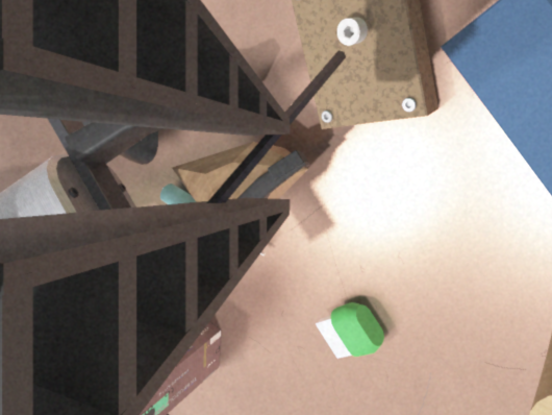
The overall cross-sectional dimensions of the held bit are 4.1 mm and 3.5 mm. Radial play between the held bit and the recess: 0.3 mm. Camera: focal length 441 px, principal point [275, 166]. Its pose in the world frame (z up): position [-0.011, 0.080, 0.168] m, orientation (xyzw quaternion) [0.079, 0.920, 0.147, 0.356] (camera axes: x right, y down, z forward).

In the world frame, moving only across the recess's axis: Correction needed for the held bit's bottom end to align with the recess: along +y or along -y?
-y
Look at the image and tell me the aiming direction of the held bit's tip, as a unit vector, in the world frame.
[-0.01, -0.36, -0.93]
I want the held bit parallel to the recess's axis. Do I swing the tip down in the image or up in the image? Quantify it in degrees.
21° down
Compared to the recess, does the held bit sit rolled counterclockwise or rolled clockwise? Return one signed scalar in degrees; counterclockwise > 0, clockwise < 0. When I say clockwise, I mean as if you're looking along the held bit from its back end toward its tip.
-2
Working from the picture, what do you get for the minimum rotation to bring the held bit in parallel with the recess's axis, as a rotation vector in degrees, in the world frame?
[21, -1, 0]
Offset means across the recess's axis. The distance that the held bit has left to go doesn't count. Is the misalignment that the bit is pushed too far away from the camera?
No
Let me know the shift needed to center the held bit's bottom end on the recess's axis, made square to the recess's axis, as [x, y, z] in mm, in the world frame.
[7.0, -7.3, 0.0]
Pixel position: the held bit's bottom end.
[341, 55]
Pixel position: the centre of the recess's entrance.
[348, 32]
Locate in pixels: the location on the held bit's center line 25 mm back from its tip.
[306, 96]
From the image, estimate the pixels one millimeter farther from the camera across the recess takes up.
2.4
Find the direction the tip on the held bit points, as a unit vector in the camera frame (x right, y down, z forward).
[0.51, -0.64, 0.57]
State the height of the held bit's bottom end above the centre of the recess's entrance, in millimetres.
19.3
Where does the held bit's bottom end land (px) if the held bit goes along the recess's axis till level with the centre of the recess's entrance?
[368, 47]
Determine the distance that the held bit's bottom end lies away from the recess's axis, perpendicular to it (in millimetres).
10.1
